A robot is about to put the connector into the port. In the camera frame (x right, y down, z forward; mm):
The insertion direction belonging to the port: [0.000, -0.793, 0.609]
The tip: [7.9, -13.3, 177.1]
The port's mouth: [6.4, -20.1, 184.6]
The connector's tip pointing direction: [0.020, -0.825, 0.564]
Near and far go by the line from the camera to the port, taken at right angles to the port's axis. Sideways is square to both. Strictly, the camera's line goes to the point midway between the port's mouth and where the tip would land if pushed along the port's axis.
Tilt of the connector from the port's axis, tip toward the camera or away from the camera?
toward
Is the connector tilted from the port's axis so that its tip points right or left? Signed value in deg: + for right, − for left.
1
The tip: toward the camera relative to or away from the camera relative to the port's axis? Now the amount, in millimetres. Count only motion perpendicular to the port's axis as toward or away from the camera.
toward, 1.7 mm
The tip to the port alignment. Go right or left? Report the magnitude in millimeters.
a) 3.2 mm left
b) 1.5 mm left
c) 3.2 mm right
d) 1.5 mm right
b
